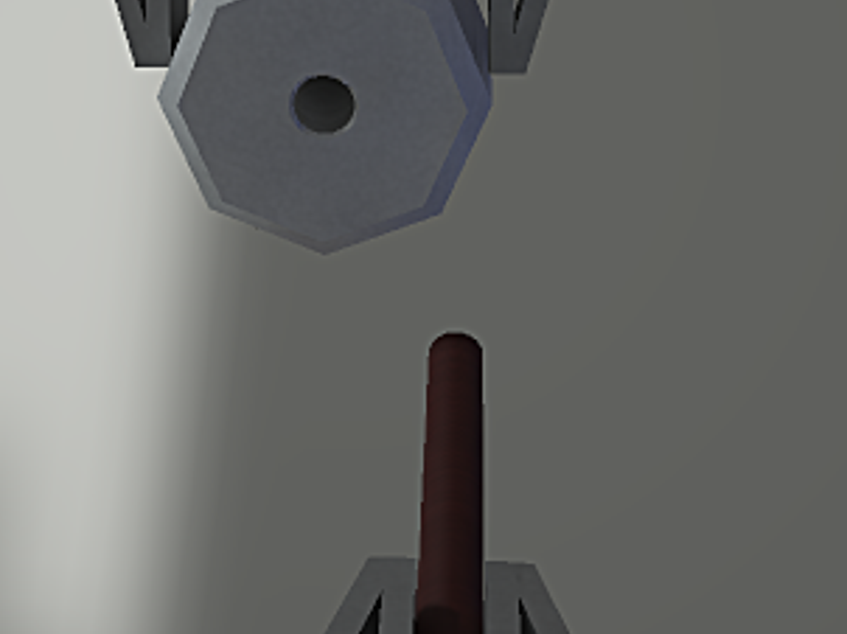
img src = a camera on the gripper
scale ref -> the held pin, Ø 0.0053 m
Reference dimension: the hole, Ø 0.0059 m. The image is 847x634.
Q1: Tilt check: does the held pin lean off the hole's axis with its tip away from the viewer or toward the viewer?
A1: toward

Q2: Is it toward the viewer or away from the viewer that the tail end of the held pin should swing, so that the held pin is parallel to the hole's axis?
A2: toward

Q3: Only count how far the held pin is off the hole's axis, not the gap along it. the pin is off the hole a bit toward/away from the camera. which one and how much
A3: away, 23.2 mm

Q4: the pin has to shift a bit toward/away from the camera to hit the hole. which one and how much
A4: toward, 23.2 mm
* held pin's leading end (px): (455, 354)
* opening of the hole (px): (323, 106)
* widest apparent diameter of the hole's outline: 61 px
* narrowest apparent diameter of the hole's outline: 57 px
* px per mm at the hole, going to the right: 10.5
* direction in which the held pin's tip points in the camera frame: [0.07, -0.44, 0.90]
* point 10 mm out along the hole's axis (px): (314, 142)
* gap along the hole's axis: 2.7 mm
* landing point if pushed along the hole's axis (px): (455, 341)
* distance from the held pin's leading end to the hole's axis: 27.9 mm
